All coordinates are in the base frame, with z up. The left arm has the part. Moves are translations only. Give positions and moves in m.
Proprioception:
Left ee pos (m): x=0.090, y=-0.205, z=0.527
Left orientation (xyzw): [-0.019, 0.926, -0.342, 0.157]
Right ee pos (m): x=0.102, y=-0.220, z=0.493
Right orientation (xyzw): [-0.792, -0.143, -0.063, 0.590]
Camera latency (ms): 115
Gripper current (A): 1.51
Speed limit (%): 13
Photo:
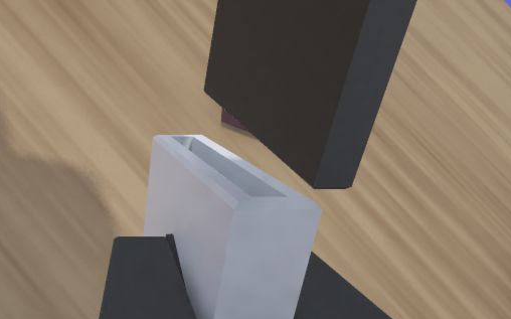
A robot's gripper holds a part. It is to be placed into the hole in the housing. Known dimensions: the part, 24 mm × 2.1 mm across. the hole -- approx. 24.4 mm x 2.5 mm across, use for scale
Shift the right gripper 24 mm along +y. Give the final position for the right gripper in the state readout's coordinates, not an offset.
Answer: x=0.102, y=-0.196, z=0.493
